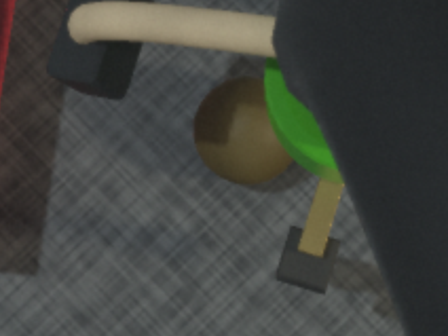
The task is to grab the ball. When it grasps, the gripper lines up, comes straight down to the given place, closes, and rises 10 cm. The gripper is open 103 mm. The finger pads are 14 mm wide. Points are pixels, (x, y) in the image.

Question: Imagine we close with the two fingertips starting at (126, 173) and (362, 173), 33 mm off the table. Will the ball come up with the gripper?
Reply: No
